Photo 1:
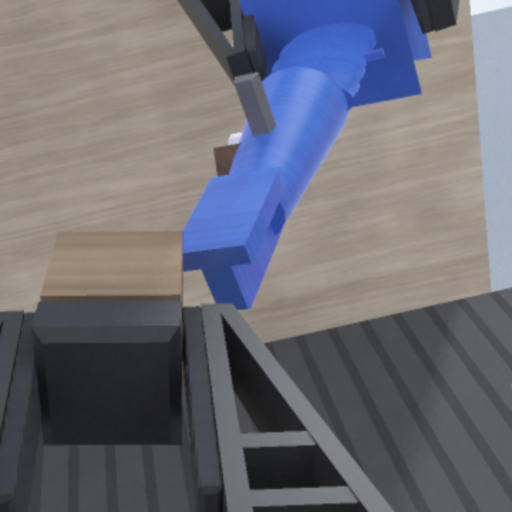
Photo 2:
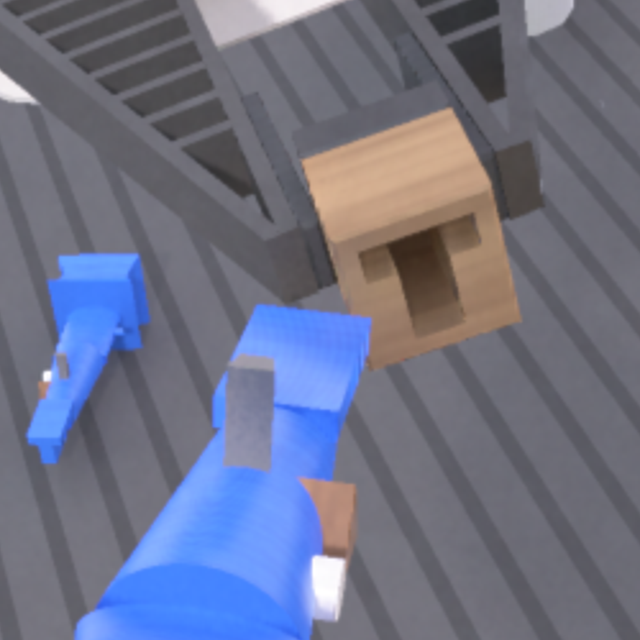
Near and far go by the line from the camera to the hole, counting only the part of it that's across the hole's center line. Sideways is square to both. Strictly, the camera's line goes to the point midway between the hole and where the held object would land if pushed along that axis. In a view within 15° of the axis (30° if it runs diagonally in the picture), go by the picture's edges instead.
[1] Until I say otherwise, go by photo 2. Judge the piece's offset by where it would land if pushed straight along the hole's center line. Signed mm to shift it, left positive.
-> -12.5 mm

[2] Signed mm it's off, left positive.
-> 12.5 mm

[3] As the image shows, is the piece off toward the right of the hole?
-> No

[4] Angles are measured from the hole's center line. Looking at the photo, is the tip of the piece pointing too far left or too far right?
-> It's pointing too far right.

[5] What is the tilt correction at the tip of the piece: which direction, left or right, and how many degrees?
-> Left, 17°

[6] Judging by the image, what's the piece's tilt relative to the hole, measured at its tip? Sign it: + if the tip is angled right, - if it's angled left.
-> 17°

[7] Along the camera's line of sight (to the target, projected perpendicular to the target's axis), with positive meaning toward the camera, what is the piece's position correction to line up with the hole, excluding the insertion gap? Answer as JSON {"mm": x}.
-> {"mm": 0.9}

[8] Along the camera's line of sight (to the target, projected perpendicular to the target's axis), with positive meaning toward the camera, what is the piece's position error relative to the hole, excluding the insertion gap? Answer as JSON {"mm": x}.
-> {"mm": -0.9}

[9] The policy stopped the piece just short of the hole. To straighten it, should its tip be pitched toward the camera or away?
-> Its tip should be pitched toward the camera.

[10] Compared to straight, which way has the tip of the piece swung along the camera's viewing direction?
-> Away from the camera

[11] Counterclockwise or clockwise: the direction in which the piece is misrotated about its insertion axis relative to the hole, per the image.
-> clockwise
